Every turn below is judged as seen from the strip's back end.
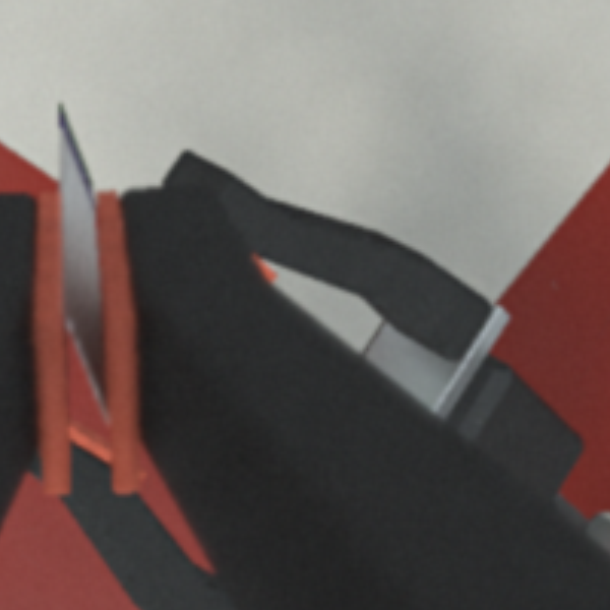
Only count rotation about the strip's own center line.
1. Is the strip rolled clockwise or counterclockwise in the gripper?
Counterclockwise
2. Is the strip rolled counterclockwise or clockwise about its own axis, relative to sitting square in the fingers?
Counterclockwise
